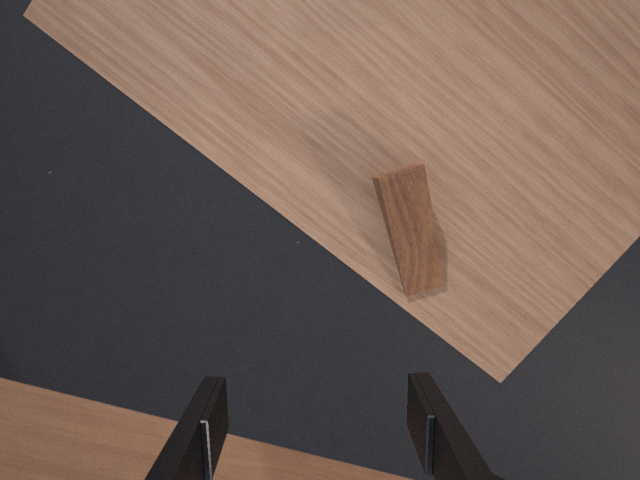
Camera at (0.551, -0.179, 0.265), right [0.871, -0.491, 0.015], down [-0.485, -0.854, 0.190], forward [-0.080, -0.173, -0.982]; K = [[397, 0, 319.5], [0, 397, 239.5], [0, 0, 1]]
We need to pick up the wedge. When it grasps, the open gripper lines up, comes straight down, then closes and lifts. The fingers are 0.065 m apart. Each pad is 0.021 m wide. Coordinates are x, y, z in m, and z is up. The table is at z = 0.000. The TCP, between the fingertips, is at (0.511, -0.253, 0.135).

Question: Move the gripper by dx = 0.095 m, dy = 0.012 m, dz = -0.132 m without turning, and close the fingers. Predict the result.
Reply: A finger hits the wedge on the way in.
